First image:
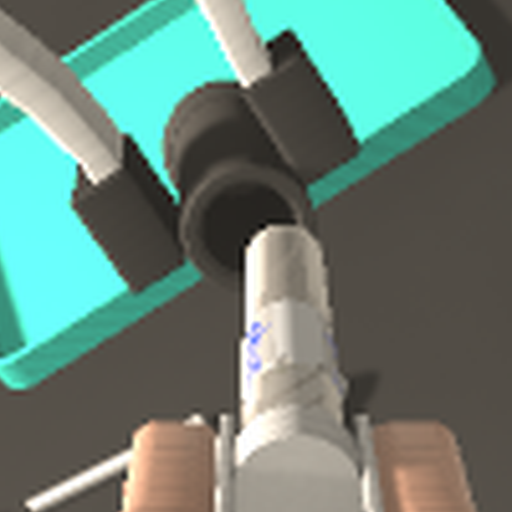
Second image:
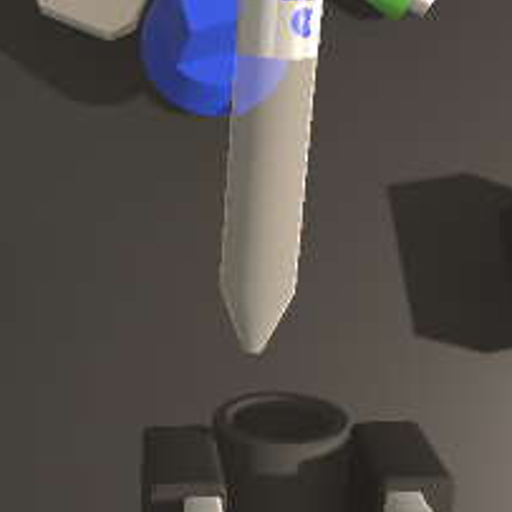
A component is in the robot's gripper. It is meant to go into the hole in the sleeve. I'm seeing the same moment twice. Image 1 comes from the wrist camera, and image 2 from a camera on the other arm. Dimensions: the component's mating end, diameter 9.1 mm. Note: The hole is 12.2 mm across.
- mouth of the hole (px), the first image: [249, 230]
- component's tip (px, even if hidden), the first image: [283, 241]
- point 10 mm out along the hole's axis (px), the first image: [255, 257]
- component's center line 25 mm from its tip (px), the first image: [287, 306]
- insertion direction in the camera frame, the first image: [-0.08, -0.37, 0.93]
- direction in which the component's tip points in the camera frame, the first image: [0.00, -0.32, 0.95]
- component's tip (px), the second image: [252, 349]
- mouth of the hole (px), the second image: [281, 416]
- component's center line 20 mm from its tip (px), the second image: [264, 194]
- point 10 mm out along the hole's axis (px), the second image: [284, 341]
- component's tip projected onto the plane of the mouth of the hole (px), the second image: [250, 415]
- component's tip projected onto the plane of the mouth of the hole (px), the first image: [277, 218]

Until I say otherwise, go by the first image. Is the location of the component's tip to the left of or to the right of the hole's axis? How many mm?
3.8 mm right

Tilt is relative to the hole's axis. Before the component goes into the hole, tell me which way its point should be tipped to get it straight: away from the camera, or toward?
Toward

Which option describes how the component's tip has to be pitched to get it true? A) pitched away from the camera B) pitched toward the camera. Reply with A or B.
B

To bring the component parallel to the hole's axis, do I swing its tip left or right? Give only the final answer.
left
